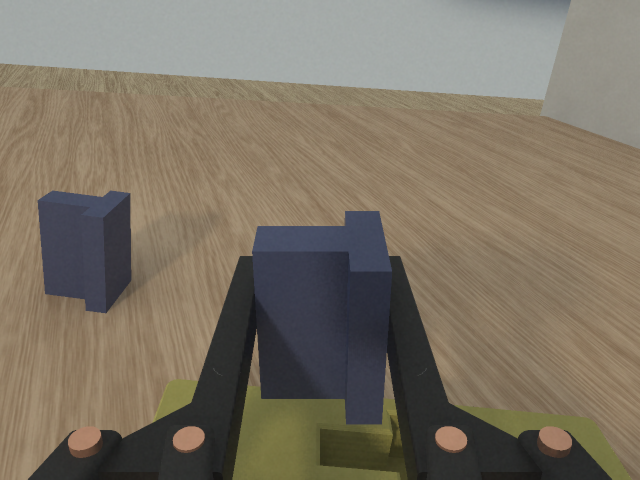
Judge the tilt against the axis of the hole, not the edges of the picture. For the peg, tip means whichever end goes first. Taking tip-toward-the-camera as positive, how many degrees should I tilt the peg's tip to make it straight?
5 degrees
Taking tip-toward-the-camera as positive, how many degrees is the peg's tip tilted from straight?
-5 degrees
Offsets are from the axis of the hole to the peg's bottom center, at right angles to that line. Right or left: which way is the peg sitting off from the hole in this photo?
left
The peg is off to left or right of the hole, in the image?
Left
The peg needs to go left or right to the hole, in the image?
Right
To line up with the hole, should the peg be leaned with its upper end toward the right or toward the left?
Its upper end should be leaned toward the right.
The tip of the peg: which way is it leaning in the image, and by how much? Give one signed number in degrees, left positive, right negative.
-6°
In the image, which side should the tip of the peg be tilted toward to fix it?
Left
